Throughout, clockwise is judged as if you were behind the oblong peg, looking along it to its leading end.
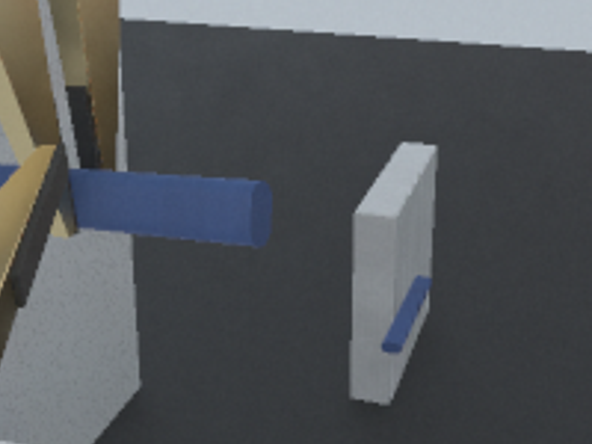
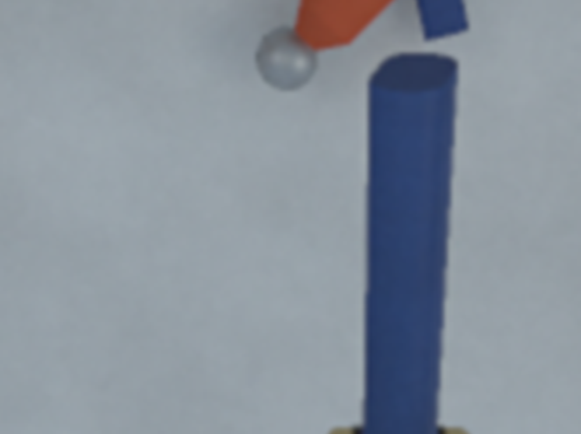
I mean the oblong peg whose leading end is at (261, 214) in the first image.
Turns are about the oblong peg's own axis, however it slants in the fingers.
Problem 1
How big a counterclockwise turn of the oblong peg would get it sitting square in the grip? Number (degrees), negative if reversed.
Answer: -15
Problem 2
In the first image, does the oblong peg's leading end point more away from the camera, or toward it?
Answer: Toward
